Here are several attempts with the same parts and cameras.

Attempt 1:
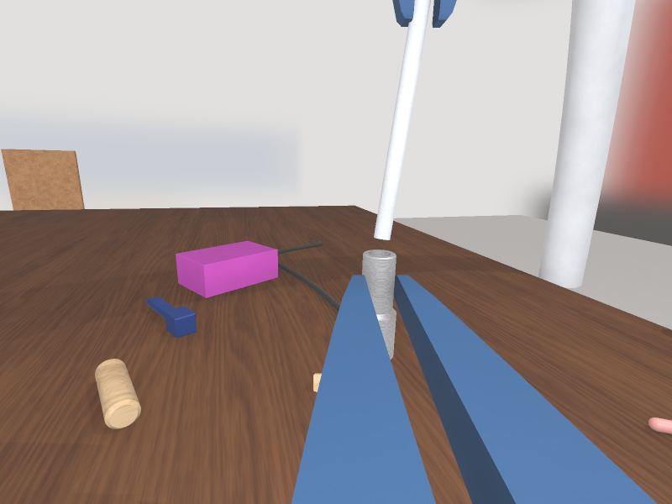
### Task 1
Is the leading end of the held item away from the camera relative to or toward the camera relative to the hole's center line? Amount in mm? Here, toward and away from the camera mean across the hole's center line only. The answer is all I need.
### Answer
4 mm away
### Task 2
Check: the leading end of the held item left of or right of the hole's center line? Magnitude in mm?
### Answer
0 mm
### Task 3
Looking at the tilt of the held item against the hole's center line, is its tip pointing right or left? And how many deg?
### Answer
6° left
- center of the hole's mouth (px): [379, 253]
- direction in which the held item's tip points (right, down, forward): [-0.15, 0.98, 0.17]

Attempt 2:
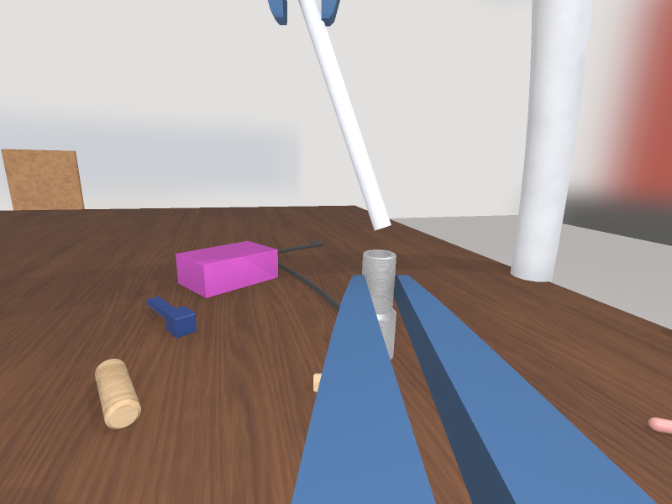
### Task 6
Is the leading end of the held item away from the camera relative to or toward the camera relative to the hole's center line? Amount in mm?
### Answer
4 mm toward
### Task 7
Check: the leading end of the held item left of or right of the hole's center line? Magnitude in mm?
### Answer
1 mm right
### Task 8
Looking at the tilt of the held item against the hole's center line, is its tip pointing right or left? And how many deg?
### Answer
21° right
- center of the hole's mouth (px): [379, 253]
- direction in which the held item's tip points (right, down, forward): [0.32, 0.95, 0.01]

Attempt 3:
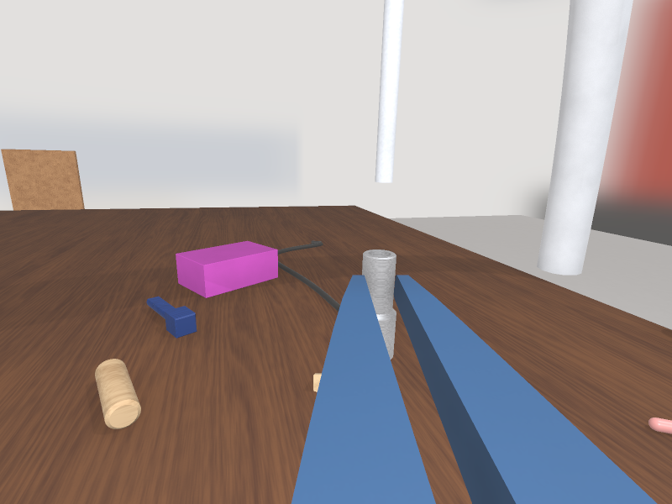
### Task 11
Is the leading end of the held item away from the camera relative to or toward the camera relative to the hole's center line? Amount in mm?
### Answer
0 mm
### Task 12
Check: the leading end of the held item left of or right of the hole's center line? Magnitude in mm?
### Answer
0 mm
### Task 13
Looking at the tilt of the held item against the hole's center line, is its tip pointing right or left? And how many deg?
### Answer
0°
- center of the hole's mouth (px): [379, 253]
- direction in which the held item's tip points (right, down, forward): [-0.03, 0.96, 0.26]
